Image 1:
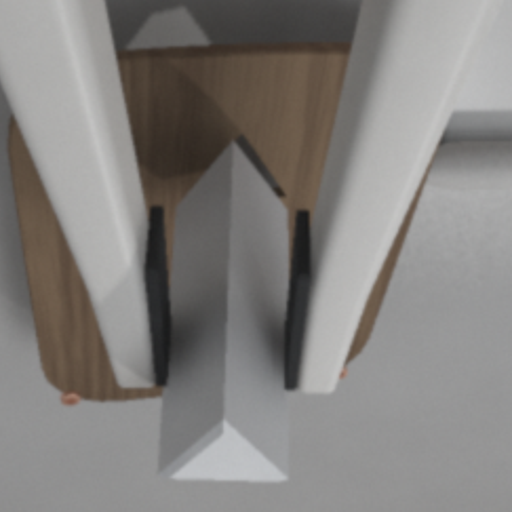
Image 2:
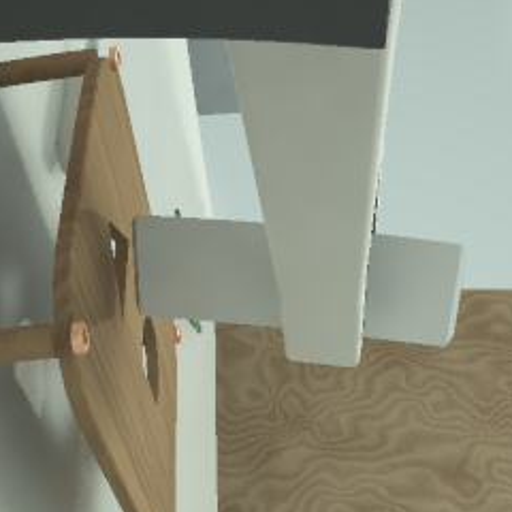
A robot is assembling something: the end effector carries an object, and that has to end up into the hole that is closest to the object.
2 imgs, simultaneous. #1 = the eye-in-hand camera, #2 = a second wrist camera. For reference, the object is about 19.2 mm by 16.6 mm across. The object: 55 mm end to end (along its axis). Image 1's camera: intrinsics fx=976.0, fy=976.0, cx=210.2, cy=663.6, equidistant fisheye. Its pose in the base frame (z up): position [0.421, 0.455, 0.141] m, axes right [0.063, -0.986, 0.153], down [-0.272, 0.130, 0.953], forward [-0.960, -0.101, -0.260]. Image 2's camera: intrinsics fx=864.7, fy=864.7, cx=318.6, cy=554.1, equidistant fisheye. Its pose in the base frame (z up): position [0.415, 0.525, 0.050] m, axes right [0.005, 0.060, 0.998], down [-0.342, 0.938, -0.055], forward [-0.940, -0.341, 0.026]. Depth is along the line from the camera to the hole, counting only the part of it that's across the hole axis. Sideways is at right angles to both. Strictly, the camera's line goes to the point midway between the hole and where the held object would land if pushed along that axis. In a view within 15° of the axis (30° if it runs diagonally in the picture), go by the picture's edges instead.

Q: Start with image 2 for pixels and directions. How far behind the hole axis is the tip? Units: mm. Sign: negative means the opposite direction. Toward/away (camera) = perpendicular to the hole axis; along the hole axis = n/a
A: -4.0
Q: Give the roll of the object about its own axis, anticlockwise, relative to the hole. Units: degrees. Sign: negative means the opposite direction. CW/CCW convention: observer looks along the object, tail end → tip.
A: +4
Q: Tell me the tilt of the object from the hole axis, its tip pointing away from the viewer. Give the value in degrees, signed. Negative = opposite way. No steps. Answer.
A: +7
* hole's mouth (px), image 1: (236, 178)
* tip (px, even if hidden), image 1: (232, 182)
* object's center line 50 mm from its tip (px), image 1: (224, 434)
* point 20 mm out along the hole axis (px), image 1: (257, 264)
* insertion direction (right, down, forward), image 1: [-0.15, -0.95, 0.26]
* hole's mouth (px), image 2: (120, 261)
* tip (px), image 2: (141, 253)
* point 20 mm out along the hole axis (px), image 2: (231, 252)
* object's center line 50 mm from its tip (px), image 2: (430, 279)
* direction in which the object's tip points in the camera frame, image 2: [-0.99, -0.12, 0.04]
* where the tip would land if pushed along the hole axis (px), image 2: (115, 255)
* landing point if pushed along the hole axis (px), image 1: (228, 164)
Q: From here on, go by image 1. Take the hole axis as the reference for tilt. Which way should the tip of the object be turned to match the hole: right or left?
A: Left
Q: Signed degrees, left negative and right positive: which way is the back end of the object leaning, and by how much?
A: -10°
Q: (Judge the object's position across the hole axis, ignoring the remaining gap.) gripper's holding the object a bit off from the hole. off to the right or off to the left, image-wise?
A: to the left
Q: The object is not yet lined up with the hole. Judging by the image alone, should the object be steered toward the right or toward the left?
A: Toward the right
